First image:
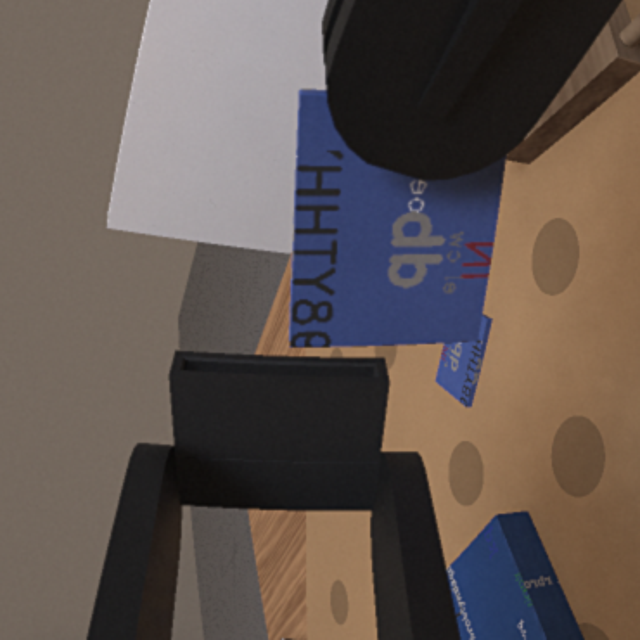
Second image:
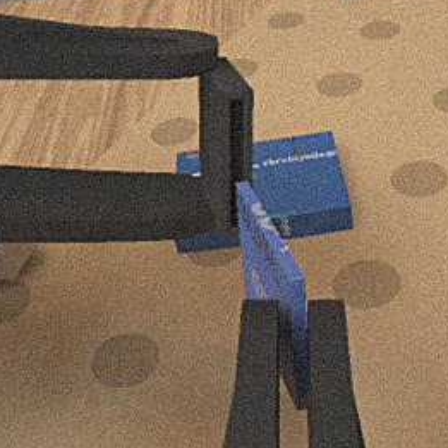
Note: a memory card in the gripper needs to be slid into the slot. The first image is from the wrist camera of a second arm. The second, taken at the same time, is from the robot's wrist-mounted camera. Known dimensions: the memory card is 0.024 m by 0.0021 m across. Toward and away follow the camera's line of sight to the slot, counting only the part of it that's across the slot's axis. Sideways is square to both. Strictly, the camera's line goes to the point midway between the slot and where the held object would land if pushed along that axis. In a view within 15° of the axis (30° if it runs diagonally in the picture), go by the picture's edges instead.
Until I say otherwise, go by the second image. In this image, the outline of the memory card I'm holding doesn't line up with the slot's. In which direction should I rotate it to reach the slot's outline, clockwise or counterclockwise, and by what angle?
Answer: Clockwise, 4°.
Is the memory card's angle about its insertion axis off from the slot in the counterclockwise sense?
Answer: Yes.
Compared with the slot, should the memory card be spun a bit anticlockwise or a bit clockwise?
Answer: clockwise
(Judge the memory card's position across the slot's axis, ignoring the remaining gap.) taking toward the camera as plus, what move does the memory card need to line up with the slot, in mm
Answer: +12.1 mm
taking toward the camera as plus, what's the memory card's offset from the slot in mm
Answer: -12.1 mm
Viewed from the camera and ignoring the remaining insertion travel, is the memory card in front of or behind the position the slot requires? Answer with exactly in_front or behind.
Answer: behind
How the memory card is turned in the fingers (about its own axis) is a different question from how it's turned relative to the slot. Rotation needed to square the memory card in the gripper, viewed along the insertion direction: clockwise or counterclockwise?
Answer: Clockwise
